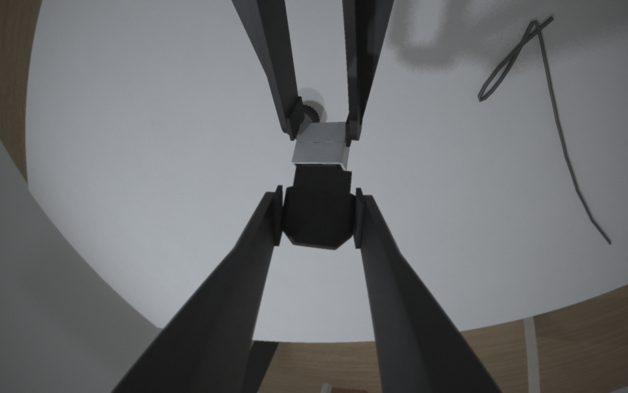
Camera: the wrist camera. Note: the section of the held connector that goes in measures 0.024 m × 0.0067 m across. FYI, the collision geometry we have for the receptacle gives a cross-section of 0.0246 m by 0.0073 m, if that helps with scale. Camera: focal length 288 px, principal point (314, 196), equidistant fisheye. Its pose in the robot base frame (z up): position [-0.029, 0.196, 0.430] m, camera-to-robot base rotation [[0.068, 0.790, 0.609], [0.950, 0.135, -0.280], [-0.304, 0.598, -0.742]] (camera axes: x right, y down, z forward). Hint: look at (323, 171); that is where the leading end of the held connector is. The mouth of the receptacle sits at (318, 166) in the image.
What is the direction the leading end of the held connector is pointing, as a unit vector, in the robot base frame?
[-0.51, -0.10, -0.86]
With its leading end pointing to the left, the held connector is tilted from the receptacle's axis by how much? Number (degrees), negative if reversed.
2.5
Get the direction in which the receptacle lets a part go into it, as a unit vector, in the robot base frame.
[-0.54, -0.05, -0.84]
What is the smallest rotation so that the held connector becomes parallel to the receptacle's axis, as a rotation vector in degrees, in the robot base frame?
[3, 2, -2]
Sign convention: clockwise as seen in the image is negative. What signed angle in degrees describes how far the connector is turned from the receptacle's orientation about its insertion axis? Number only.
-19.1
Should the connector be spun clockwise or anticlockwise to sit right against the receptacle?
anticlockwise
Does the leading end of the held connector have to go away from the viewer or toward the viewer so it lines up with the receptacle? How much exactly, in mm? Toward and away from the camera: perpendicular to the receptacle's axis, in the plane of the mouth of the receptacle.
18.6 mm away
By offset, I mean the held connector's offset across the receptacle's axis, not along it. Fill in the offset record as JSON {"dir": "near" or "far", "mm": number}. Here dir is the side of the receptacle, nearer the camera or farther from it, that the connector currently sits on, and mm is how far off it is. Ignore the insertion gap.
{"dir": "near", "mm": 18.6}
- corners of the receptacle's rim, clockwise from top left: (294, 163), (340, 164), (343, 170), (299, 169)
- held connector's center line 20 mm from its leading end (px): (318, 214)
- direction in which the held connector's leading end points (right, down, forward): [0.13, -0.93, 0.36]
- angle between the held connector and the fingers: 46.1 degrees
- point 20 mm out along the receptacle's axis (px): (311, 204)
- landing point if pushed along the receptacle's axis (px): (327, 151)
